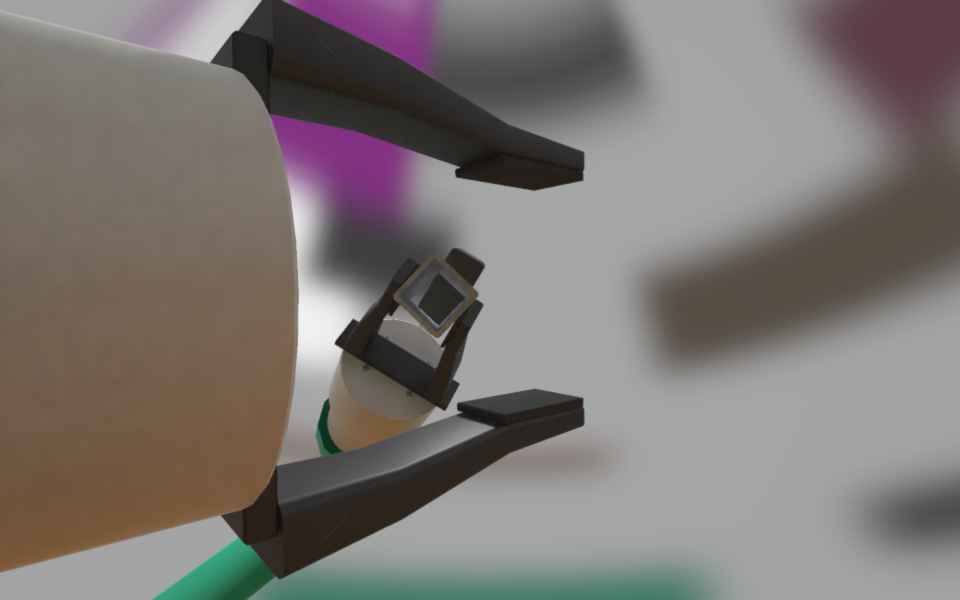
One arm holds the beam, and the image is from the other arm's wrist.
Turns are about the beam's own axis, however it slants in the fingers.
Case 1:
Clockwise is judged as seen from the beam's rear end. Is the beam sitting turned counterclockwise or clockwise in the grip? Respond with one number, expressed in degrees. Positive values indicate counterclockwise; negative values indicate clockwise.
11
